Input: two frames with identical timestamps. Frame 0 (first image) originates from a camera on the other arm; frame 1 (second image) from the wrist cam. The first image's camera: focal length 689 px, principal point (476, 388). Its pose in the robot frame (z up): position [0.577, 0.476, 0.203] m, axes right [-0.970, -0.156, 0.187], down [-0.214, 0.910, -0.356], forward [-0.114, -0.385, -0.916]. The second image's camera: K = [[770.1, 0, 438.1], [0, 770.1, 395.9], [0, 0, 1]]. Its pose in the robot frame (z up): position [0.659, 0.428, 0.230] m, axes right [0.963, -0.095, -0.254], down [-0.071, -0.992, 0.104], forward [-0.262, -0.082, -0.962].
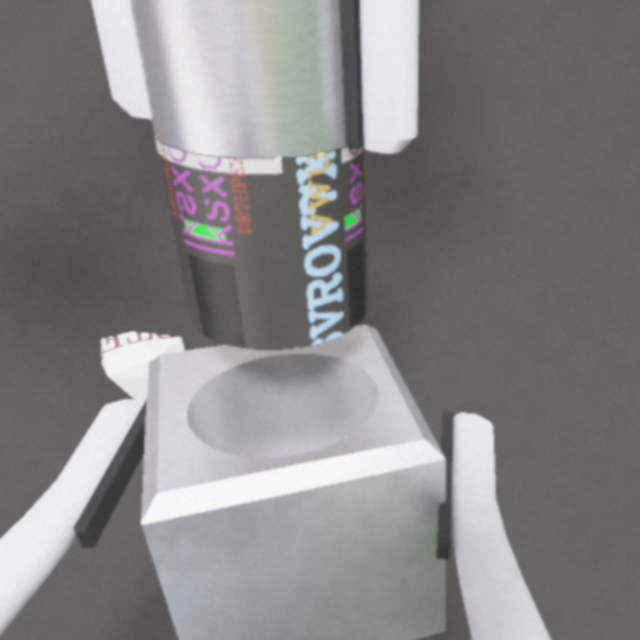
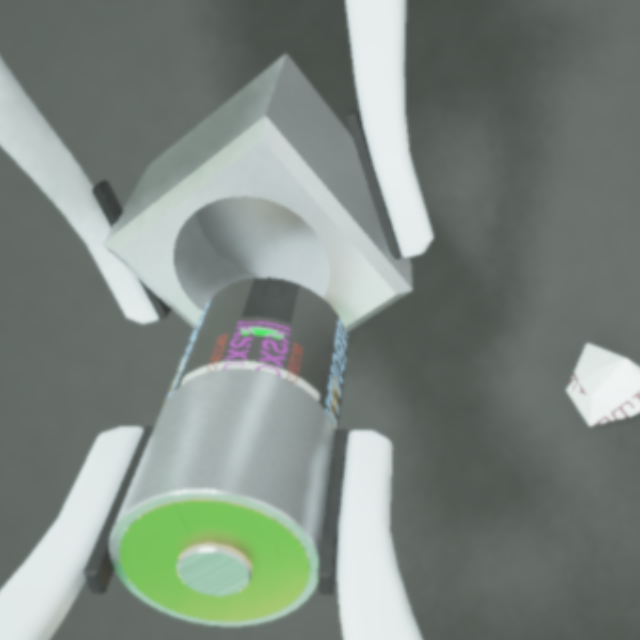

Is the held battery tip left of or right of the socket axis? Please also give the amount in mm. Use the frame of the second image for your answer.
Right, 6.3 mm
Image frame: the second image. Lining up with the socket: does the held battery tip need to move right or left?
Left
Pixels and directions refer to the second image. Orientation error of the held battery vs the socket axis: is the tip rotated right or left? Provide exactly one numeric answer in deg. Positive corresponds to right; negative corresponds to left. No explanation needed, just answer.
2
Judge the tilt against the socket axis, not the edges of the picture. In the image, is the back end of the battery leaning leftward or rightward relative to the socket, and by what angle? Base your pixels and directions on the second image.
Leftward, 2°
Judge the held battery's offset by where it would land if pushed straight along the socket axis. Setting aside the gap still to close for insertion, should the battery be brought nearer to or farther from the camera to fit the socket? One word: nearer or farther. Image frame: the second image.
nearer
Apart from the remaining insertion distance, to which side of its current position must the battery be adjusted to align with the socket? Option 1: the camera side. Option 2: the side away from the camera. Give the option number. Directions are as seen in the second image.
1
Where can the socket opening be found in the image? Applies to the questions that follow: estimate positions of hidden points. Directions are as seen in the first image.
(285, 399)
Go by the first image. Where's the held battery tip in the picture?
(281, 308)
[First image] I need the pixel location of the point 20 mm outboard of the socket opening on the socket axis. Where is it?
(266, 273)
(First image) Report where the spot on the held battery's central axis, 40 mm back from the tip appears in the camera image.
(249, 8)
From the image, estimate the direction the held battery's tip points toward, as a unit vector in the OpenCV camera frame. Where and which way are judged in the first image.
[-0.06, 0.83, 0.55]
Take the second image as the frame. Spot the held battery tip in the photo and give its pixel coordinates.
(274, 340)
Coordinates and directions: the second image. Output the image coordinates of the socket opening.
(252, 268)
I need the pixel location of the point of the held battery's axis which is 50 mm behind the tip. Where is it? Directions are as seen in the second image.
(216, 565)
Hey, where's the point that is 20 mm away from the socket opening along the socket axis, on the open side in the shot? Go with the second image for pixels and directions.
(236, 330)
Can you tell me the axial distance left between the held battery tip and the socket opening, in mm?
10.2 mm
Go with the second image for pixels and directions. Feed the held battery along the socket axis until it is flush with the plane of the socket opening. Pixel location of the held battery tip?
(279, 309)
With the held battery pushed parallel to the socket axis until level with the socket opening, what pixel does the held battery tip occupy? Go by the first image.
(289, 366)
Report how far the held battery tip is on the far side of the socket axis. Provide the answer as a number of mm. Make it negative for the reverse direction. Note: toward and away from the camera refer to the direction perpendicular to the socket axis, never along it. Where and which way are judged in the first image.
9.5
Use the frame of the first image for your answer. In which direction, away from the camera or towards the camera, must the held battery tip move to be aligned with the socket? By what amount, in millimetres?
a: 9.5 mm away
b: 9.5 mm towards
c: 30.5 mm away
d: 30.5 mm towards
b
